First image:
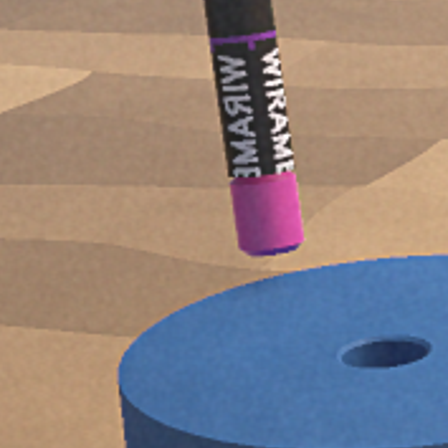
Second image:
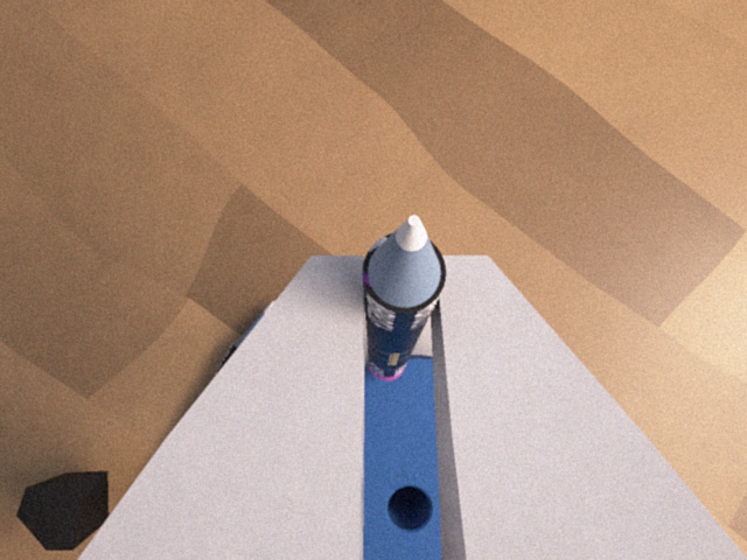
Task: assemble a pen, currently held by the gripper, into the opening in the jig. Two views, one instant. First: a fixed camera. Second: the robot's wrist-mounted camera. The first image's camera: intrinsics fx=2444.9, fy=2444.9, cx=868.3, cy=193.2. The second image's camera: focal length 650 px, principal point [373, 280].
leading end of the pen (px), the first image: [272, 251]
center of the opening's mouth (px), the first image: [384, 351]
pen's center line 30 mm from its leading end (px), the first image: [240, 19]
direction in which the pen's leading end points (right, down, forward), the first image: [0.10, 0.98, 0.17]
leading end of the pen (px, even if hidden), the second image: [386, 362]
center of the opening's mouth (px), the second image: [409, 508]
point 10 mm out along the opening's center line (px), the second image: [412, 521]
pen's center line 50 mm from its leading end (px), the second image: [393, 330]
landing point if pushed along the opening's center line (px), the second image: [386, 362]
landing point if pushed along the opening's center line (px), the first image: [274, 275]
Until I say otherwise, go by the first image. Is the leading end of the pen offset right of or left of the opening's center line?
left
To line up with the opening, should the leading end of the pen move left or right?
right
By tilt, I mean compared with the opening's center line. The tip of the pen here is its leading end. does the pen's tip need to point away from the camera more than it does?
yes
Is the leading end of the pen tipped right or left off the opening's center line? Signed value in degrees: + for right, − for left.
3
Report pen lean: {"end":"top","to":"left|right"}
{"end":"top","to":"left"}
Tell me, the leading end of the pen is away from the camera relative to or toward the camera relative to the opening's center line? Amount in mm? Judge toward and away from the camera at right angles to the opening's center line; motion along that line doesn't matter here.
away, 31.9 mm
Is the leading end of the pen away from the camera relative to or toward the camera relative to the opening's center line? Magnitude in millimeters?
away, 31.9 mm
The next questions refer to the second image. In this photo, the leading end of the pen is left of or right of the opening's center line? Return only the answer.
left
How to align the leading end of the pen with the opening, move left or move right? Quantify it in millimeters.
right, 5.3 mm
